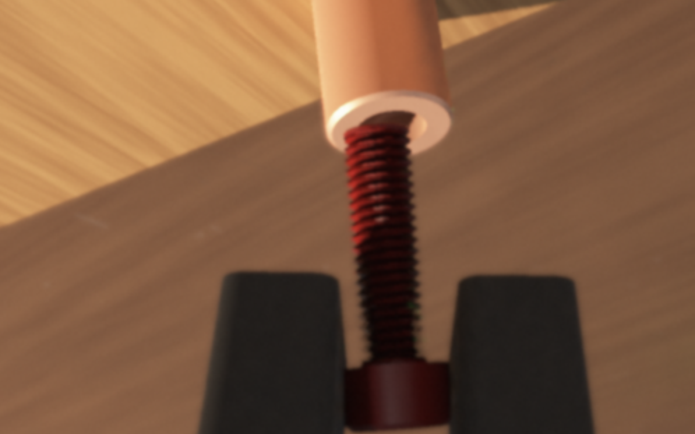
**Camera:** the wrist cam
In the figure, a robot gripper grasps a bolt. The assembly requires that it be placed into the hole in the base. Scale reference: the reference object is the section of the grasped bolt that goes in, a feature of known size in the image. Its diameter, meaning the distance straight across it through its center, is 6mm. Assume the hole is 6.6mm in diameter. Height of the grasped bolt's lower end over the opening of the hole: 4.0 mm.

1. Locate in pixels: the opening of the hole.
[390, 129]
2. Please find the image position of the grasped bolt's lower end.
[376, 130]
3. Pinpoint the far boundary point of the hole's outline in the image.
[393, 147]
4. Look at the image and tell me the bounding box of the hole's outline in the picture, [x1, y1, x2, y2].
[355, 110, 426, 147]
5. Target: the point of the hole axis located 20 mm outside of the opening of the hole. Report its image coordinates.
[418, 328]
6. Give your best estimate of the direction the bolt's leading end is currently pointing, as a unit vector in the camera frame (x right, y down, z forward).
[-0.08, -0.99, 0.07]
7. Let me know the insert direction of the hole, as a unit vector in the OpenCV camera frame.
[-0.12, -0.92, 0.38]
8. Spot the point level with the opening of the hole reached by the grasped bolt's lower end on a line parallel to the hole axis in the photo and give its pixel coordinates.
[371, 91]
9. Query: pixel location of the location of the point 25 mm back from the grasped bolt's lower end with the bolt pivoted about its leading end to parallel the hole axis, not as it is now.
[412, 404]
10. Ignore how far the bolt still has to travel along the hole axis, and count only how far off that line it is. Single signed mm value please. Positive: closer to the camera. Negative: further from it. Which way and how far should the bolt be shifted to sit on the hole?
-7.0
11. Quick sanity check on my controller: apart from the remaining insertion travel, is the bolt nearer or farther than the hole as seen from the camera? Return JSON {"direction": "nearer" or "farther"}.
{"direction": "nearer"}
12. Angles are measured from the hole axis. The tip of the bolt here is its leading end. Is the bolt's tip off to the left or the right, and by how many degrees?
The right, 3°
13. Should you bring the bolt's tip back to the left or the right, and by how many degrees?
The left, 3°
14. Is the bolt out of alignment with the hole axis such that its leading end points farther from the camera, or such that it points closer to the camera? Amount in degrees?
closer, 18°
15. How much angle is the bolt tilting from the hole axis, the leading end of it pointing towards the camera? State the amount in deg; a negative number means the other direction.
18
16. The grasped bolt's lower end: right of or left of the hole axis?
left
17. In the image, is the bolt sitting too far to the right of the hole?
No
